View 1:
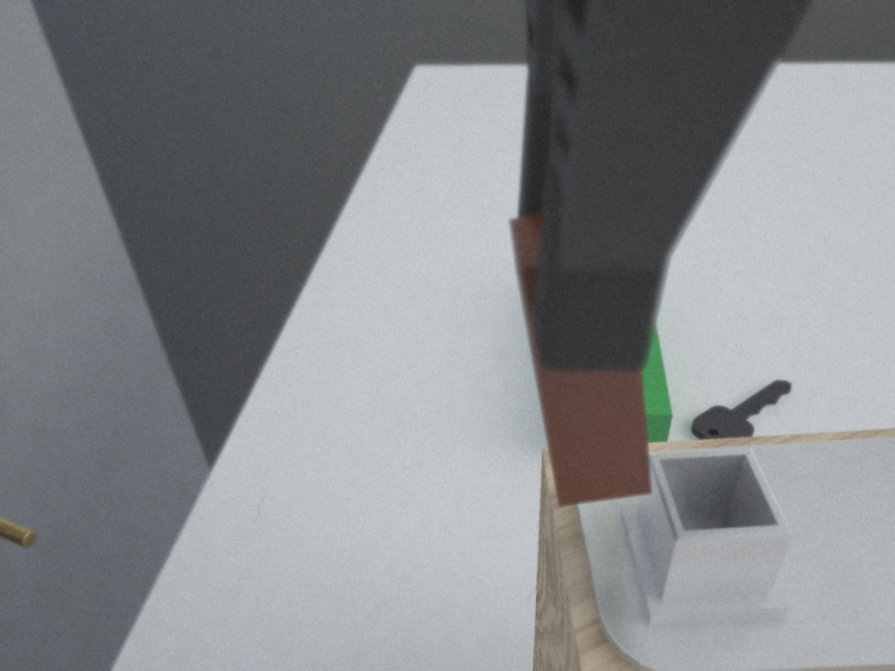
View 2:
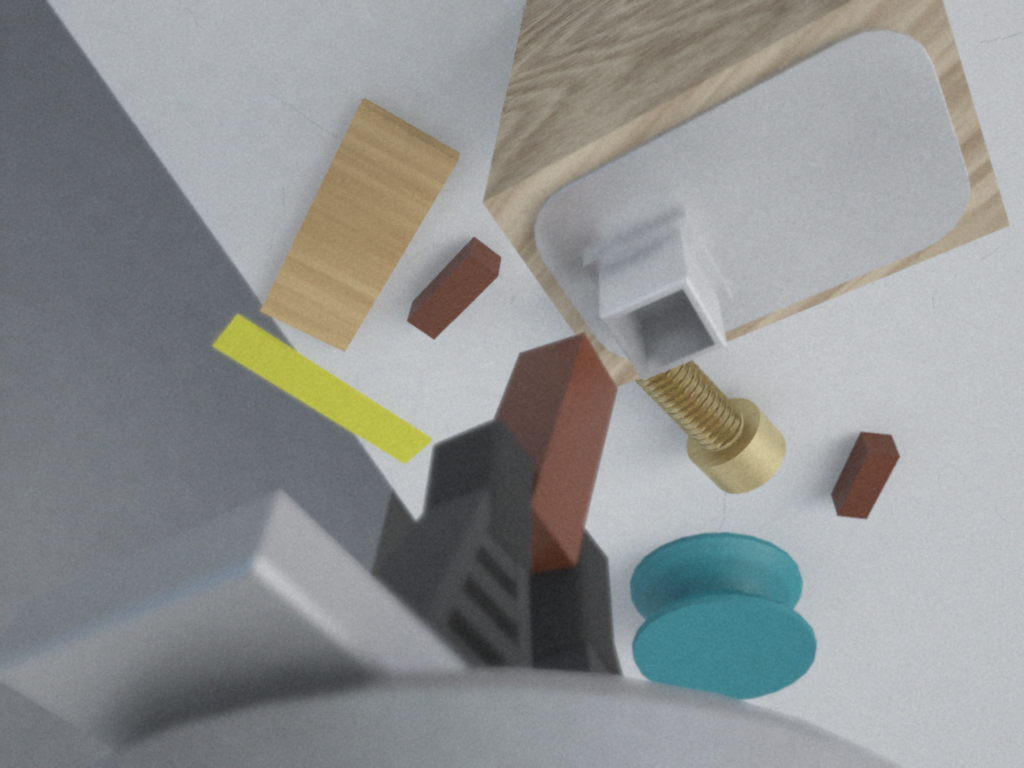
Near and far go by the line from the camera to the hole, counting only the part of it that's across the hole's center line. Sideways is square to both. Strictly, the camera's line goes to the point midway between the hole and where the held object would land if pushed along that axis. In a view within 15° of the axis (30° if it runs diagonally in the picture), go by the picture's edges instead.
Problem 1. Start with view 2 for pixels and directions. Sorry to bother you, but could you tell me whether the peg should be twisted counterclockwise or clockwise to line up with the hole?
Counterclockwise
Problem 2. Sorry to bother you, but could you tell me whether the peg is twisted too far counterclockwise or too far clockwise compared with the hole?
Clockwise
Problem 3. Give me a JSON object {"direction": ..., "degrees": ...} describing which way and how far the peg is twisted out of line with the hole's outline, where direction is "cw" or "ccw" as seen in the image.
{"direction": "cw", "degrees": 2}
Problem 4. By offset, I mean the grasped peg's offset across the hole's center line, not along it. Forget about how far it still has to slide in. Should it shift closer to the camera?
Yes
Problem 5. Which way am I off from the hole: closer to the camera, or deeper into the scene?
Deeper into the scene.
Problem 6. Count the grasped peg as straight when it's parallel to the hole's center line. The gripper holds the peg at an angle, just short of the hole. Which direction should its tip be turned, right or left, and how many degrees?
Left, 10 degrees
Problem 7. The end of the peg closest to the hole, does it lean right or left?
It leans right.
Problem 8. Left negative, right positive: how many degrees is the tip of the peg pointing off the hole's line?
10°
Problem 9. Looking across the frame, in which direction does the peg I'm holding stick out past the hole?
To the left.
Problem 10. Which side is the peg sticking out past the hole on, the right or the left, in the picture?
left
